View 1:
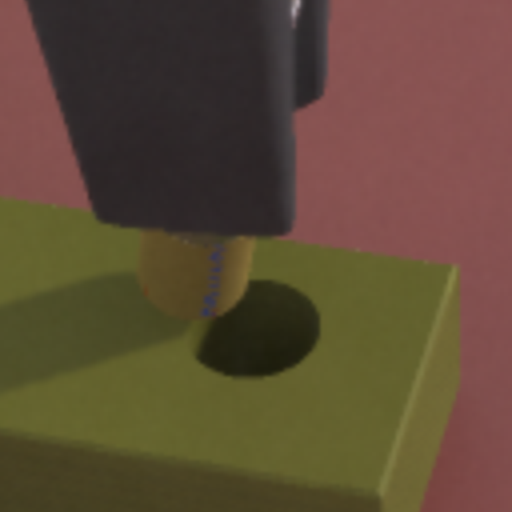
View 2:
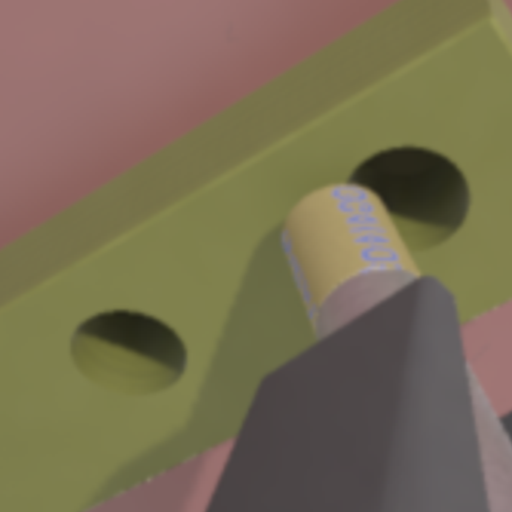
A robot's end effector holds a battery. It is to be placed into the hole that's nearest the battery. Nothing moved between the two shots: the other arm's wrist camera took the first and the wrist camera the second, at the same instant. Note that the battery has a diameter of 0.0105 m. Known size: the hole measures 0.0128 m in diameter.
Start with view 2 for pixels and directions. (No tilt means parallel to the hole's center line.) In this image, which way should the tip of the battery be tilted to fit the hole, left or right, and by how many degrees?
Right, 17 degrees

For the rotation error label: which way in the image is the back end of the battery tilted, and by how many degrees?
Right, 17°

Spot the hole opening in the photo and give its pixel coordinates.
(406,201)

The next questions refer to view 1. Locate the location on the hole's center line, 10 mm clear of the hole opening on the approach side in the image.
(245,251)

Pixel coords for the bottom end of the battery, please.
(191,274)

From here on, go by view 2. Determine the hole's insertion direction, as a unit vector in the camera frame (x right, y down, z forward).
[-0.03, -0.55, 0.83]

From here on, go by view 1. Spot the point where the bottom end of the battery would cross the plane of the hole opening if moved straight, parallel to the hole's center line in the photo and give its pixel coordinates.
(194,295)

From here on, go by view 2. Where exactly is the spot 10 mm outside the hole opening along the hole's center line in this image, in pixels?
(410,262)

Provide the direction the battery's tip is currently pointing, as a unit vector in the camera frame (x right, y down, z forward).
[-0.31, -0.55, 0.78]

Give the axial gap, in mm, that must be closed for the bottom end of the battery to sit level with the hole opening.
2.8 mm

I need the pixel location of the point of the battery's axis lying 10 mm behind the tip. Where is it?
(362,291)

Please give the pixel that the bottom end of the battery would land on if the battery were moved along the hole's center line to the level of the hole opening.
(334,211)

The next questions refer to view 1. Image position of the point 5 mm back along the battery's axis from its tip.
(196,246)

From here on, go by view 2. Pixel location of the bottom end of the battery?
(334,227)

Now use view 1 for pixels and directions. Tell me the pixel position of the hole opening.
(252,328)

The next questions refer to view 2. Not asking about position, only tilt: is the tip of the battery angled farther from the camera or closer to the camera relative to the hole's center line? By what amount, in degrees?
2 degrees closer

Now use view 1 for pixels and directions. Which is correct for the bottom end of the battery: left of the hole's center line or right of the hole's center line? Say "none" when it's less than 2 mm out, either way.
Left

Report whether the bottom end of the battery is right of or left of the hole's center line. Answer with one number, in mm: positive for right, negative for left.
-5.2
